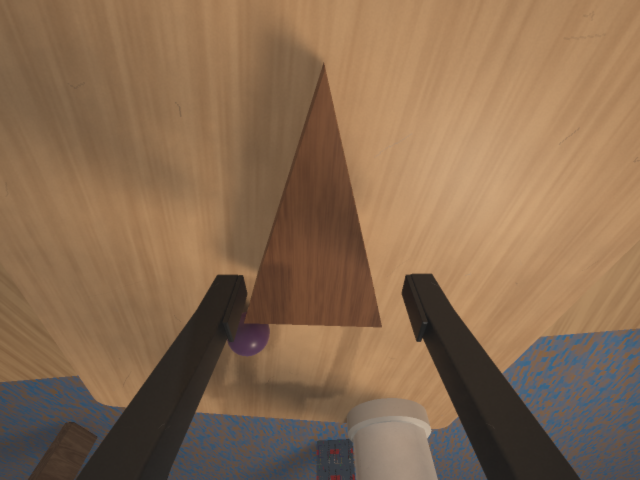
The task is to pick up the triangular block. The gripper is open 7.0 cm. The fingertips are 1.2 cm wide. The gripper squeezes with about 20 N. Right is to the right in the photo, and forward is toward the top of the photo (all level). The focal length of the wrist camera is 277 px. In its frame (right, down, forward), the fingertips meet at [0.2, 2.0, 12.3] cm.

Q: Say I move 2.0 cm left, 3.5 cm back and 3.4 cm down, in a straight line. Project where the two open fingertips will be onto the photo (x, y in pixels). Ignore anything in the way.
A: [234, 284] and [347, 284]

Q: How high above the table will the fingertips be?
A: 1.6 cm

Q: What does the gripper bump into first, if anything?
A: The triangular block

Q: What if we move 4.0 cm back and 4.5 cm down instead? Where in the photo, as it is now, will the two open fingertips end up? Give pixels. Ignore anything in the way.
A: [270, 279] and [376, 278]

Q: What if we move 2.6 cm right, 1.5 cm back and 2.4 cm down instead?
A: [307, 272] and [435, 272]
